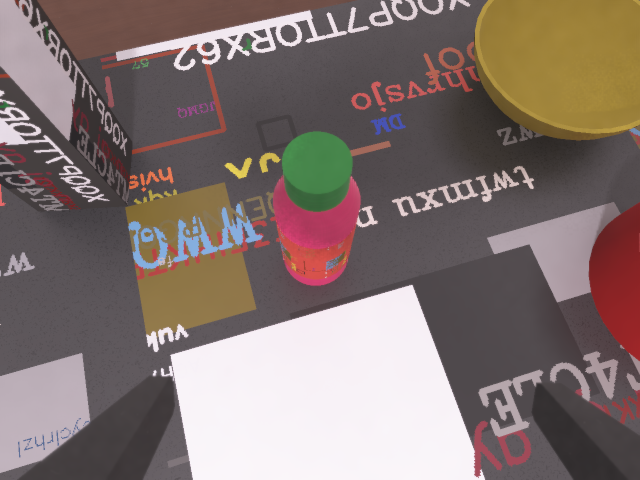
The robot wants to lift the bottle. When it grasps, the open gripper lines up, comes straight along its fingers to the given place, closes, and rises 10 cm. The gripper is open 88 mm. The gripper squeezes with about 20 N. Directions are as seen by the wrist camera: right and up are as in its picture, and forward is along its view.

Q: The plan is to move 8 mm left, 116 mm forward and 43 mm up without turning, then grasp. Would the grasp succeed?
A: Yes.

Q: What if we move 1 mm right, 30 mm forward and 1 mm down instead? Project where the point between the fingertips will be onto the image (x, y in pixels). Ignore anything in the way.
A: (350, 364)

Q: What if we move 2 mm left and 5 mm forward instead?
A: (343, 387)
